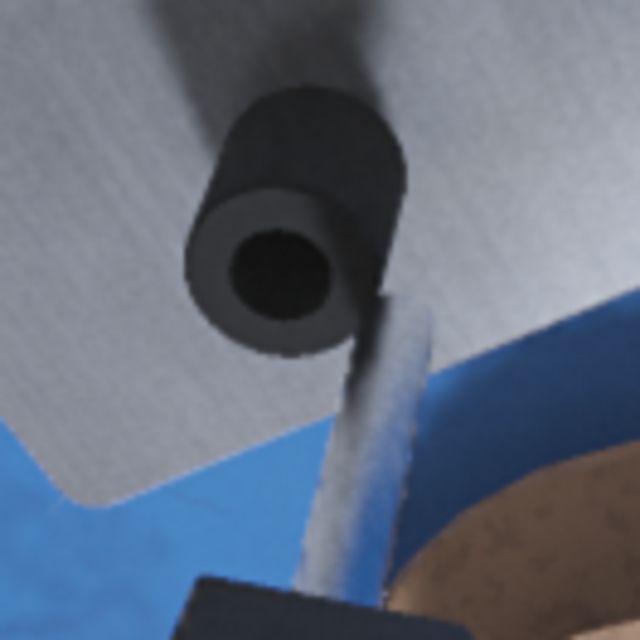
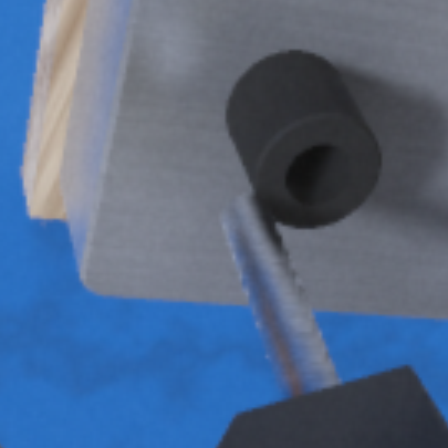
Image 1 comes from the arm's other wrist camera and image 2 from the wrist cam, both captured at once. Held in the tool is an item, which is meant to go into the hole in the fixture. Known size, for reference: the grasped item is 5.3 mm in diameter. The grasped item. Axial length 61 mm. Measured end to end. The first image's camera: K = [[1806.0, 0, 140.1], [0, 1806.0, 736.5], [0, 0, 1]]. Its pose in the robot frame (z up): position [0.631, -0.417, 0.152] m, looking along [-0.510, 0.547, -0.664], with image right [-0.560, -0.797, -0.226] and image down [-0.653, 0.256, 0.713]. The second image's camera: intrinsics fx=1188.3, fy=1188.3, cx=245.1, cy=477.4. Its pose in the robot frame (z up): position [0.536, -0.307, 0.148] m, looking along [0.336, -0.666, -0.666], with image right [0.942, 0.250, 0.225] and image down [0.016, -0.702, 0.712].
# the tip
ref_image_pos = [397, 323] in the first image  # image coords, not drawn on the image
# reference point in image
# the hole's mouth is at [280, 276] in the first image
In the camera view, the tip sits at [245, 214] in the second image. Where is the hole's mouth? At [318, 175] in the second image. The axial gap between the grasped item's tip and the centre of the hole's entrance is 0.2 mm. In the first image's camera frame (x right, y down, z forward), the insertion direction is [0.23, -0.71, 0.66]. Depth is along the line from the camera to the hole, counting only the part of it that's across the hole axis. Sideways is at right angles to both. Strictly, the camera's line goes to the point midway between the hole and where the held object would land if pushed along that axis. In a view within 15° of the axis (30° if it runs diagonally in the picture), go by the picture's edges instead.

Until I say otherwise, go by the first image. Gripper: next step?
Shift the item 8.6 mm left and 1.1 mm towards the camera. Then guide it straight in.
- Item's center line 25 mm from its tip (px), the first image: [343, 565]
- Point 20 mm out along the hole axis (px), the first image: [223, 454]
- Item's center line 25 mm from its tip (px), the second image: [303, 368]
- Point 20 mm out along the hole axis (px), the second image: [376, 292]
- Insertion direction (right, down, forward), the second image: [-0.23, -0.71, 0.67]
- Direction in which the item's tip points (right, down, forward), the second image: [-0.21, -0.71, 0.67]
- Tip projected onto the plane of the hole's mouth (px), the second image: [244, 213]
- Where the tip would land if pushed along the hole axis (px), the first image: [398, 322]
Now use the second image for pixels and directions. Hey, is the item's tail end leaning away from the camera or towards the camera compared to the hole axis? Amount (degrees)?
Towards, 1°
